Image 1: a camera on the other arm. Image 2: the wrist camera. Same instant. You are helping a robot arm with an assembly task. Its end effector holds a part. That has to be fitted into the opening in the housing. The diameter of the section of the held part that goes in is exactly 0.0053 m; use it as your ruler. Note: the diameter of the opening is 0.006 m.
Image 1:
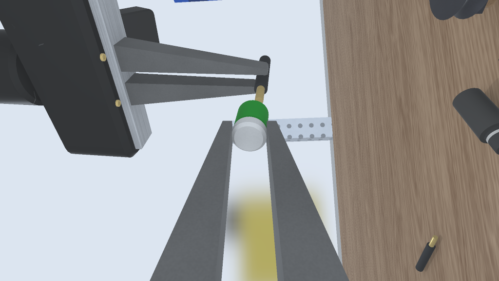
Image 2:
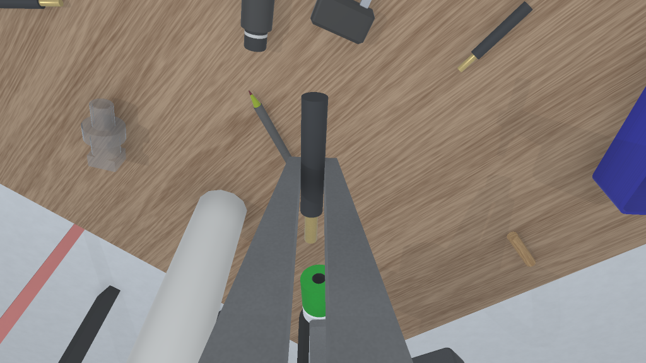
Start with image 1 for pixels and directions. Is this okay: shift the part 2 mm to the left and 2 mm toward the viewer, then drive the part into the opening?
No. Tilt the part's tail end 4° away from the viewer, pivoting on its tip. Then make that move, and slide it straight in.
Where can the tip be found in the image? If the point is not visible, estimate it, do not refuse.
[259, 100]
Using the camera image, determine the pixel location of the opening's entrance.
[253, 114]
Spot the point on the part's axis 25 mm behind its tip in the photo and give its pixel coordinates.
[261, 82]
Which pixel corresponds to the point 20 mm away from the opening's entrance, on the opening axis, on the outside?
[256, 98]
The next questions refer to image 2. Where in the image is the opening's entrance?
[318, 278]
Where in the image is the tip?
[310, 239]
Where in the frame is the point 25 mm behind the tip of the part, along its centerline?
[312, 190]
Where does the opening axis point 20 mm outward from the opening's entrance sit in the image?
[317, 245]
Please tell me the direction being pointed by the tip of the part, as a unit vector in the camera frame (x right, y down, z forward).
[-0.04, 0.83, 0.55]
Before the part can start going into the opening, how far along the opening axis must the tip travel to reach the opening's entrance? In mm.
22 mm
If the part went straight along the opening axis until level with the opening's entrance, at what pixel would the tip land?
[312, 275]
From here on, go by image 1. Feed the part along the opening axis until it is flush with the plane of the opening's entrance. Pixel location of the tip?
[256, 118]
